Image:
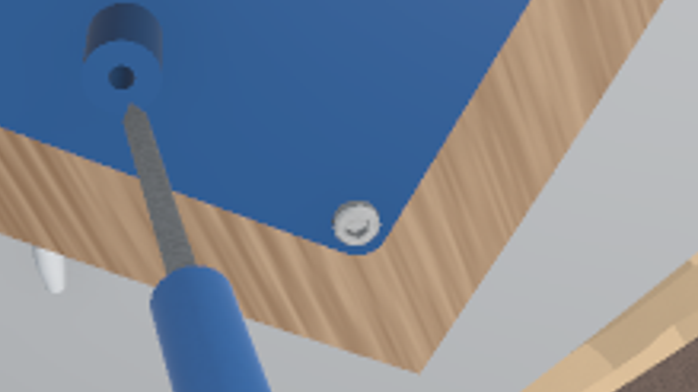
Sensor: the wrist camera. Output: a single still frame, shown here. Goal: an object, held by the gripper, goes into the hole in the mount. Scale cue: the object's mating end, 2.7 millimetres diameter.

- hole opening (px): (121, 77)
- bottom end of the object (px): (130, 104)
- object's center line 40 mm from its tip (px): (196, 315)
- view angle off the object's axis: 26 deg
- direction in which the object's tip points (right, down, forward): [-0.31, -0.49, 0.82]
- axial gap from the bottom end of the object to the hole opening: 7.1 mm
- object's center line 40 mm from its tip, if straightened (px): (122, 324)
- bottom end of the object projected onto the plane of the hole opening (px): (132, 77)
